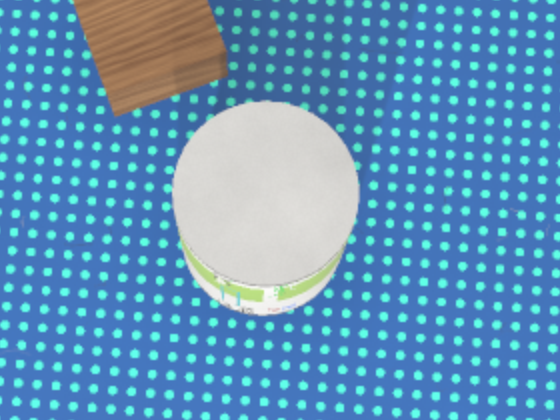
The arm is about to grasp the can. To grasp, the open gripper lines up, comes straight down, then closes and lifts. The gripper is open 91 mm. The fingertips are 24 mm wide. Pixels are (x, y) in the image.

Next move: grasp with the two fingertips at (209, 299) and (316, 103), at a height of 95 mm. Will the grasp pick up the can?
Yes.
